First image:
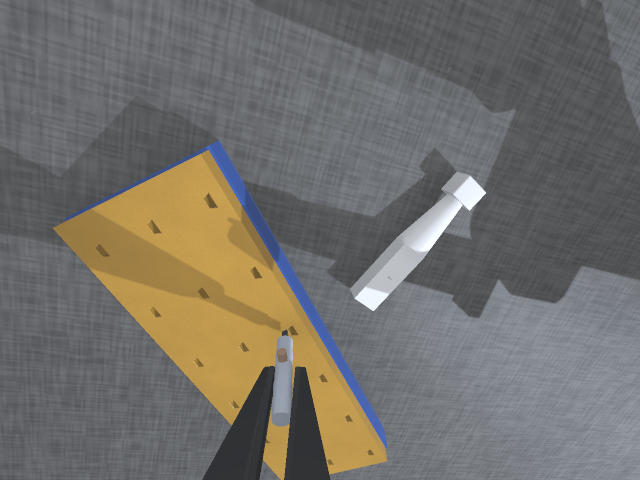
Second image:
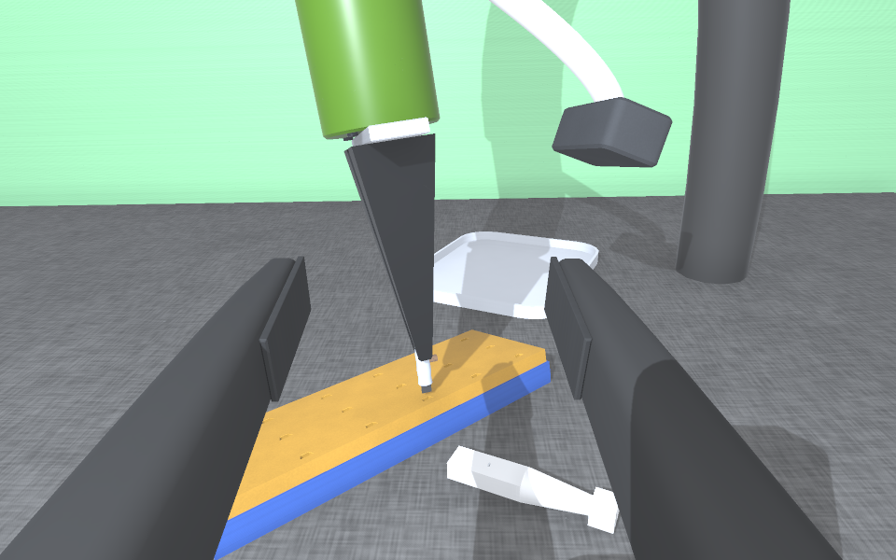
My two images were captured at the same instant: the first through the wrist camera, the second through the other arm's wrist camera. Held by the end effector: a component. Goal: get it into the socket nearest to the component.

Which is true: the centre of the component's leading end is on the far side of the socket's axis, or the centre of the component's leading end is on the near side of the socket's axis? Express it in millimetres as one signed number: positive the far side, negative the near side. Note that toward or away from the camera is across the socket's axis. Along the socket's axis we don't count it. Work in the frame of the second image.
+3
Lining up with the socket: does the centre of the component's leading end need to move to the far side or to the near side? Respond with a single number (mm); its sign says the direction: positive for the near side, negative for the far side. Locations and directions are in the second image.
+3
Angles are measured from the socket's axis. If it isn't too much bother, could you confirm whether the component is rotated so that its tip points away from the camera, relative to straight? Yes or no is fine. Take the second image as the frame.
Yes
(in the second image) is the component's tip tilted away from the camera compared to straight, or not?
yes
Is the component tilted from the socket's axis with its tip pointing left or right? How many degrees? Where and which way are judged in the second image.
3° left
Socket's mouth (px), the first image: x=292, y=331
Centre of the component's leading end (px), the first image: x=285, y=334
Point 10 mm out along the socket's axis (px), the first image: x=290, y=347
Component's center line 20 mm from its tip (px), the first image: x=283, y=368
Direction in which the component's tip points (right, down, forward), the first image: [-0.06, -0.41, 0.91]
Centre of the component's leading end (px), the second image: x=426, y=391
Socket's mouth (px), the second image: x=426, y=398
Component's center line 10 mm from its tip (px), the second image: x=424, y=374
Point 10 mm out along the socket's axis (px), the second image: x=423, y=381
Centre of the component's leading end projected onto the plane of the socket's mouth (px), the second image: x=426, y=395
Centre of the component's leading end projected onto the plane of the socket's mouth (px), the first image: x=286, y=330
